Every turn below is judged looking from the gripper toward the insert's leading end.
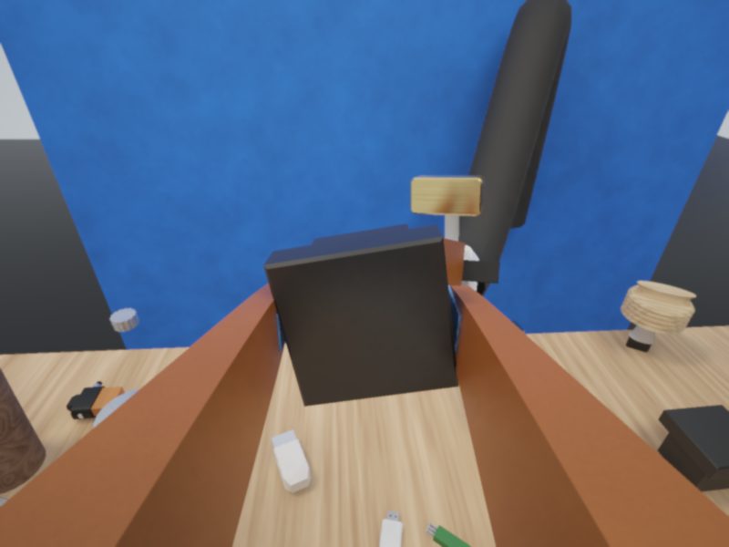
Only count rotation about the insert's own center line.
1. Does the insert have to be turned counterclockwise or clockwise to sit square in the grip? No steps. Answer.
clockwise
